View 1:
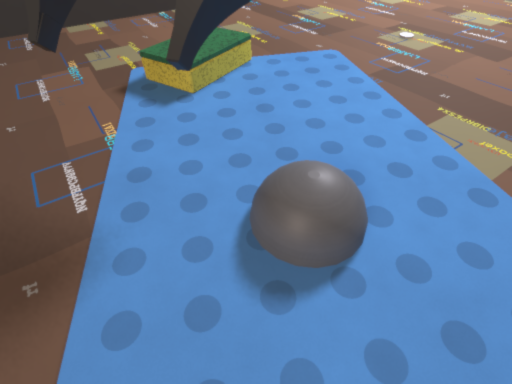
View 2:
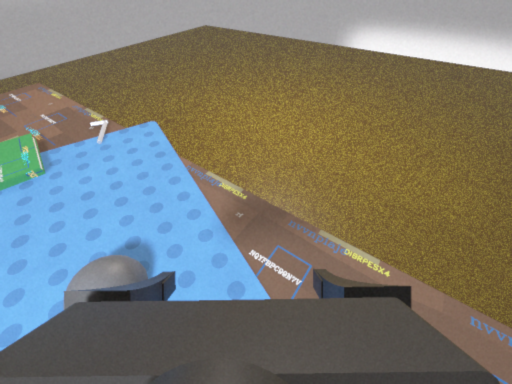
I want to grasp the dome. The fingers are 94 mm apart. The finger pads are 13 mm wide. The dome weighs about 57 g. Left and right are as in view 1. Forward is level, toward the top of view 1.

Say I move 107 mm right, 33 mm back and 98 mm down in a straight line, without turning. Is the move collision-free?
No.
